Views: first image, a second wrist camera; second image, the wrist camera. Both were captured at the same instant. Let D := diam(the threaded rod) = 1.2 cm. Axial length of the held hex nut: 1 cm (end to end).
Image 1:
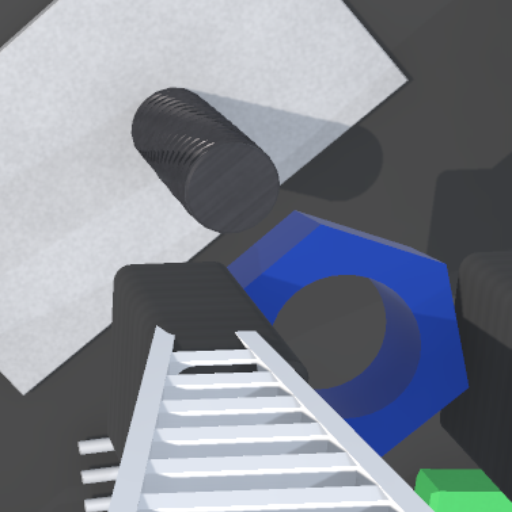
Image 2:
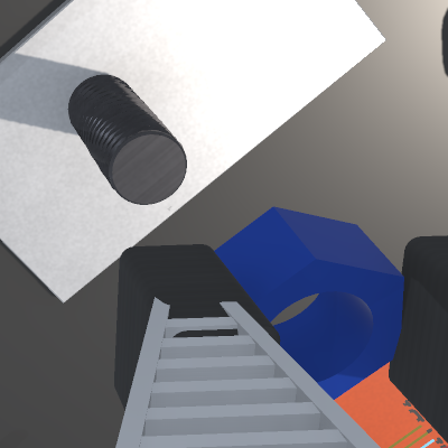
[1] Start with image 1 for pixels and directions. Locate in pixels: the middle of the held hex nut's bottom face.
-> (315, 323)
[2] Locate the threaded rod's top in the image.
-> (233, 189)
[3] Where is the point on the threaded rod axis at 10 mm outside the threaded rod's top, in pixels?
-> (257, 214)
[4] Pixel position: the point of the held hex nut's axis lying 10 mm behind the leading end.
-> (344, 346)
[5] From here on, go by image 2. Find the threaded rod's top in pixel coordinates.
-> (148, 169)
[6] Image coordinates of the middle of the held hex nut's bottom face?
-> (273, 282)
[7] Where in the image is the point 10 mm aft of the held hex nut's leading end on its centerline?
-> (314, 338)
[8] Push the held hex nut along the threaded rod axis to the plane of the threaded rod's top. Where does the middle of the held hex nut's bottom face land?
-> (173, 162)
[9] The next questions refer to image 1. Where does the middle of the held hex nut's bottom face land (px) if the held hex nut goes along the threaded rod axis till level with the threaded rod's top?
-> (203, 198)
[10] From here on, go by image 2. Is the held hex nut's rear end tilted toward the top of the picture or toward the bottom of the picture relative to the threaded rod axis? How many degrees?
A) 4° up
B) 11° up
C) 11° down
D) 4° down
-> C
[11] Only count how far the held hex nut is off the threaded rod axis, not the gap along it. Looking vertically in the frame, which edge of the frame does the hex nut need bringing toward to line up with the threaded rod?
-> The bottom edge
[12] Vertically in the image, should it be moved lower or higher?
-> Lower
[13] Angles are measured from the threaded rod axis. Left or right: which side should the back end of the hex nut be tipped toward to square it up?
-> Left
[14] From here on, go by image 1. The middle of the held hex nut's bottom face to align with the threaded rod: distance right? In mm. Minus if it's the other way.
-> +4
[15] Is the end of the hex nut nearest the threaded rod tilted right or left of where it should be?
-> right
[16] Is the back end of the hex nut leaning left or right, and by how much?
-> Left, 6°
